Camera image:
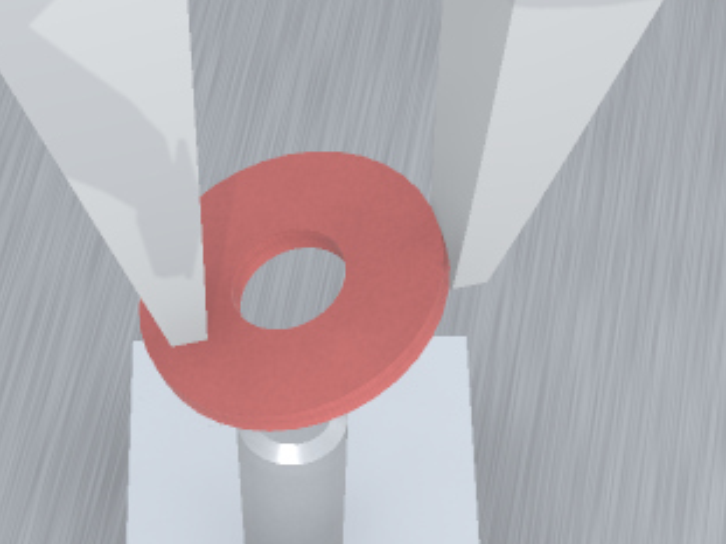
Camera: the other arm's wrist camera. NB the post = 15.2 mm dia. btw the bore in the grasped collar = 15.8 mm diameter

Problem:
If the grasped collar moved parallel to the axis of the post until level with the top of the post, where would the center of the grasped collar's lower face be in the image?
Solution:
[297, 325]
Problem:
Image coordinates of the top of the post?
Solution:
[291, 407]
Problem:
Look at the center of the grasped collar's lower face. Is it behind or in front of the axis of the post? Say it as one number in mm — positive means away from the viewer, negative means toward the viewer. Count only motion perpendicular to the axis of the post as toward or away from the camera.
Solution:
13.0
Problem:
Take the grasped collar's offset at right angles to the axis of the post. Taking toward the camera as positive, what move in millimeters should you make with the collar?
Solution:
13.0 mm
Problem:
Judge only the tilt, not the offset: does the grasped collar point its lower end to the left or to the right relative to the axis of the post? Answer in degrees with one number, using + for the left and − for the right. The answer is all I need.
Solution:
-16.4
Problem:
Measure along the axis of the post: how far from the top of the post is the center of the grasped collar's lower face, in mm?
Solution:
7.2 mm
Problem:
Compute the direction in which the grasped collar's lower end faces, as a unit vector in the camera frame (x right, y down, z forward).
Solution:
[0.30, 0.47, 0.83]
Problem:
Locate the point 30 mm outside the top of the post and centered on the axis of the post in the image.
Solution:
[290, 283]
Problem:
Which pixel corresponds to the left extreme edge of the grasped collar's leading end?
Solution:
[150, 323]
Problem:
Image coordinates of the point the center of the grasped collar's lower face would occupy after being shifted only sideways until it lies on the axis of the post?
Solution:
[291, 380]
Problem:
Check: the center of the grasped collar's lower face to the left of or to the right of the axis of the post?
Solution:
right
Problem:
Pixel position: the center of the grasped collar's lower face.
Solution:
[296, 296]
